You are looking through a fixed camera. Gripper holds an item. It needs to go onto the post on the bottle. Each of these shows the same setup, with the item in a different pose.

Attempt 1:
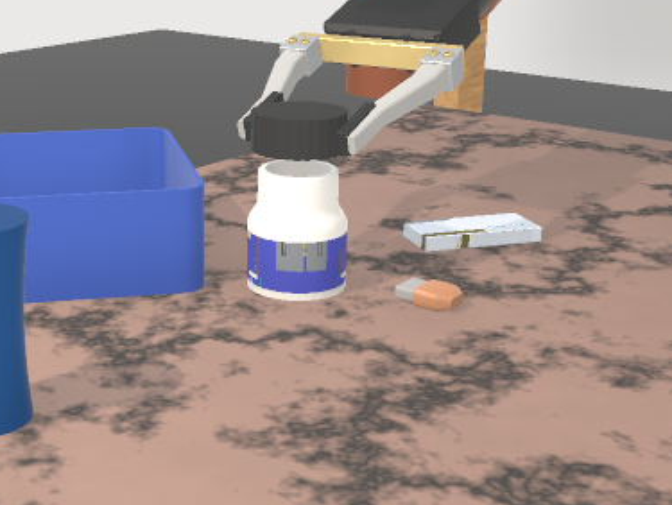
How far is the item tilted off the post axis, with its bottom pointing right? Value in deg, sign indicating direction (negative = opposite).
0
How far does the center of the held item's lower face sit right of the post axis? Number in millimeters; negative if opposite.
0.0

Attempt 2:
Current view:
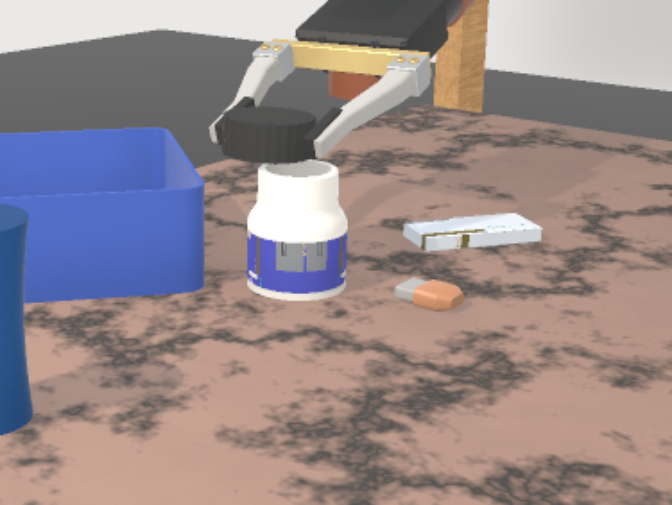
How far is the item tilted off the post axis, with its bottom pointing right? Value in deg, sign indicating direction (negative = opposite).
-2
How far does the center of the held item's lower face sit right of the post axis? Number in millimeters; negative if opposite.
-16.0

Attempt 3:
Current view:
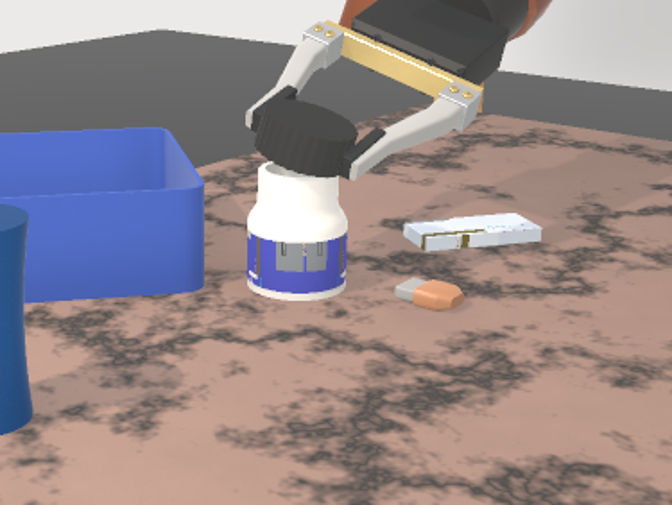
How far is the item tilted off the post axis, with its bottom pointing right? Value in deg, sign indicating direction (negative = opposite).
-16
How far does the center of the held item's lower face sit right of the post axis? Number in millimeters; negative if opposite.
0.7

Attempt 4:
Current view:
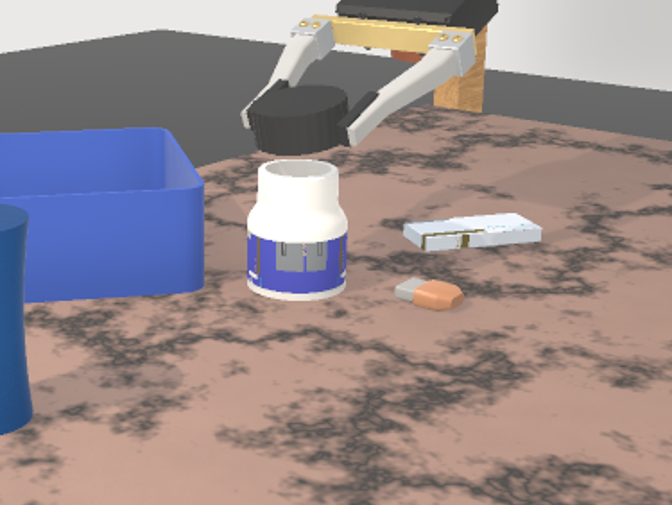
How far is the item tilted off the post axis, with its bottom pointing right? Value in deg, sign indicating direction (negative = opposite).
8
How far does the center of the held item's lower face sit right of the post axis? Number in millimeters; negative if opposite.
2.2

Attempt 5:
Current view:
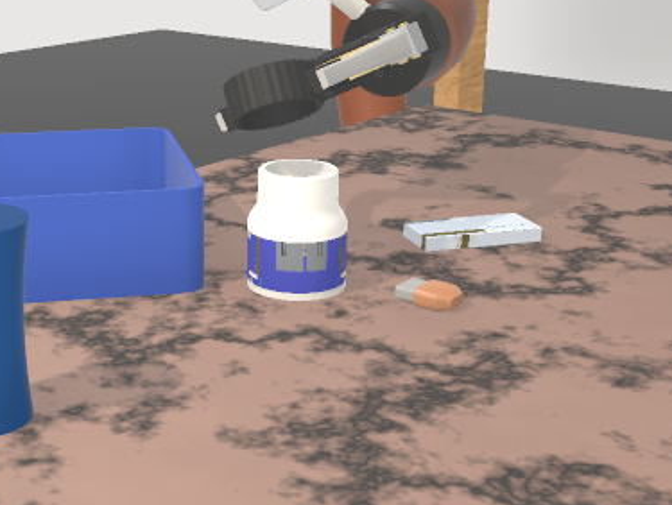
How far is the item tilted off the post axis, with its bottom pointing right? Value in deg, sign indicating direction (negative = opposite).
14
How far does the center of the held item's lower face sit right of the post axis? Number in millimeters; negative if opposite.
-10.9

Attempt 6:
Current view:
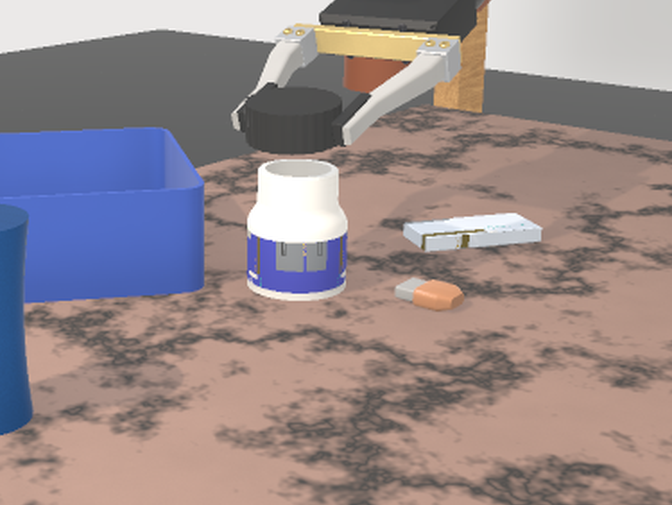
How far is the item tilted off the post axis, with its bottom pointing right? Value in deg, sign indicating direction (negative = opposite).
2
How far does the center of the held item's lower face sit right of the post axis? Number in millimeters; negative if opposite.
-2.6

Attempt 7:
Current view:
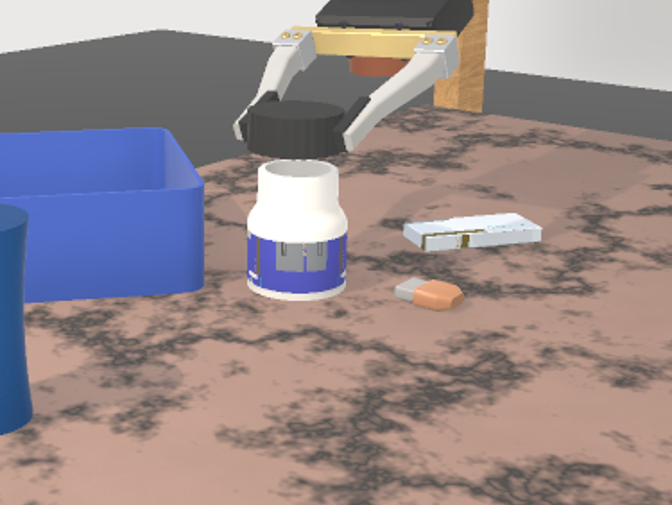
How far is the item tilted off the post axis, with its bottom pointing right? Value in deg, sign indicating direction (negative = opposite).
0
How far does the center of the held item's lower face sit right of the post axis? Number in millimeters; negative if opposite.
-1.8

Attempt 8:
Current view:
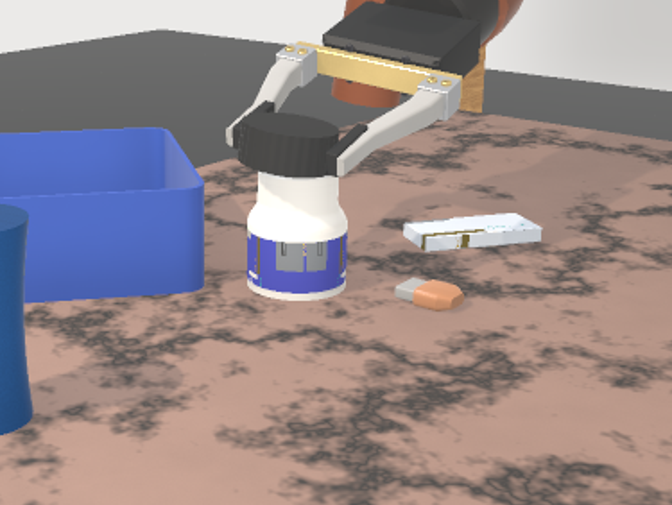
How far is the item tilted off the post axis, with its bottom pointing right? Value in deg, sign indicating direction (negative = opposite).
-7
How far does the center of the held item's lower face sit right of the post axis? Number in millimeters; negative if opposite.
-6.5
